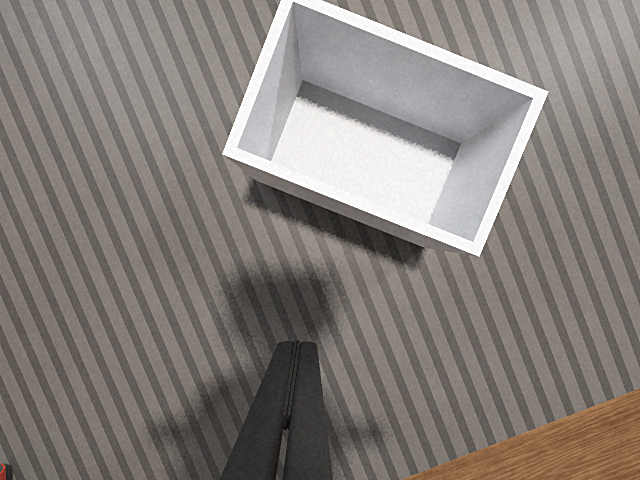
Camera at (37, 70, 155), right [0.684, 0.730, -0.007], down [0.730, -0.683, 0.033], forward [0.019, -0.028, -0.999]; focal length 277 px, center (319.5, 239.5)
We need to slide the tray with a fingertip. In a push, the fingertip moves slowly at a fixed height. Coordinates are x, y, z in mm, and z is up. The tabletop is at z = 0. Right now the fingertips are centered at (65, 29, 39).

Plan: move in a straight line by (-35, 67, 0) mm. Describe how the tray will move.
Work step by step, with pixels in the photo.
The push goes from (297, 346) to (358, 177).
In the photo, it goes mostly up.
The center of mass is at (369, 149). Projected to the push's height, it's at (375, 137).
The push's line passes through the center of mass.
Pushing up, through the center of mass, slides it with almost no turn.
Answer: It slides along with almost no turn.
